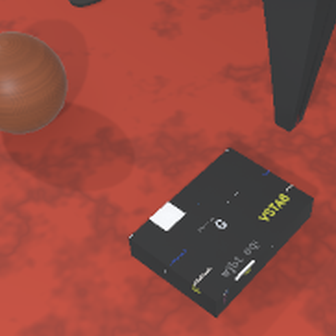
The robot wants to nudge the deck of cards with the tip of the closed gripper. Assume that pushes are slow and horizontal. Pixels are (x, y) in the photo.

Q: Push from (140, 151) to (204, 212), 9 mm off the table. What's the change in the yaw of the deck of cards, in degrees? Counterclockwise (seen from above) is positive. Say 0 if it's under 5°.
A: 0
